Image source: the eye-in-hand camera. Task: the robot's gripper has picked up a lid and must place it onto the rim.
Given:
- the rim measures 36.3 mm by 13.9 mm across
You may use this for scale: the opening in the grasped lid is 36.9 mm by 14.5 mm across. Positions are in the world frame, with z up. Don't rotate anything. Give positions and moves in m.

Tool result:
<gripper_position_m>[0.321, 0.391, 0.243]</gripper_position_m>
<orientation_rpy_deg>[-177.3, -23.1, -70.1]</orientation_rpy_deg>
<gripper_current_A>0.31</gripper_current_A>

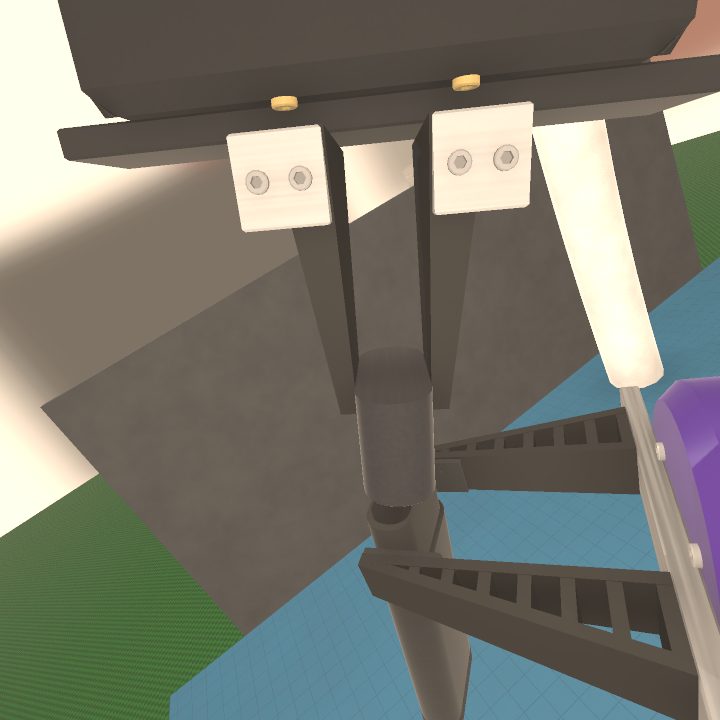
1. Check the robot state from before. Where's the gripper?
[0.321, 0.391, 0.243]
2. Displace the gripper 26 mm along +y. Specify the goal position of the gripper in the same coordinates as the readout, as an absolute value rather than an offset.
[0.321, 0.417, 0.243]
